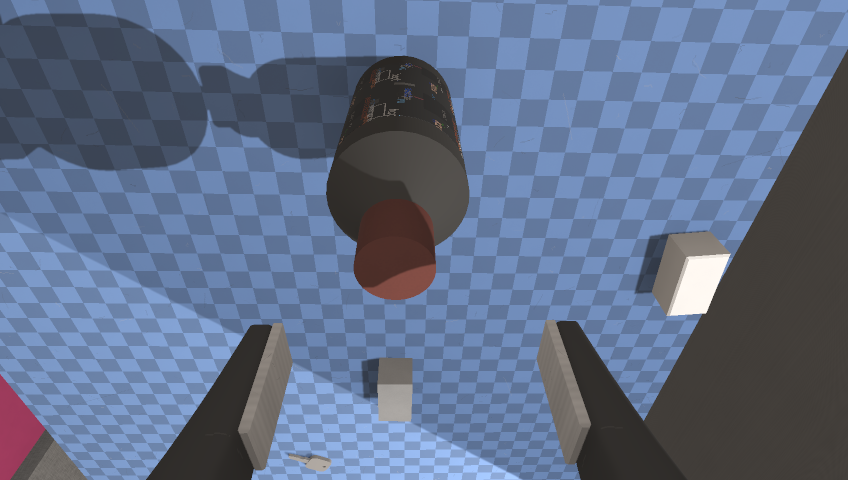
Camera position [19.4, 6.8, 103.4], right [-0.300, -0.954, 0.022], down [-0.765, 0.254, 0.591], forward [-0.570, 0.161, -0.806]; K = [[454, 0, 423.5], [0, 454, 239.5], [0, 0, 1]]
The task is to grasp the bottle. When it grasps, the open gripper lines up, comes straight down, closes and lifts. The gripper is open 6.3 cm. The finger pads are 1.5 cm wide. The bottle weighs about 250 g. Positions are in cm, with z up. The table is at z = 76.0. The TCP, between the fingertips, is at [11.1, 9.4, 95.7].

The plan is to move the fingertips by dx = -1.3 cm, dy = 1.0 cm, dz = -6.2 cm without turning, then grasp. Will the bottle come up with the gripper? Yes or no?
Yes

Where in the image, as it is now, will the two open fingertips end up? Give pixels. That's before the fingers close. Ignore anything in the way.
[316, 243] and [482, 242]

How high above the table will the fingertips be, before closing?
13.5 cm
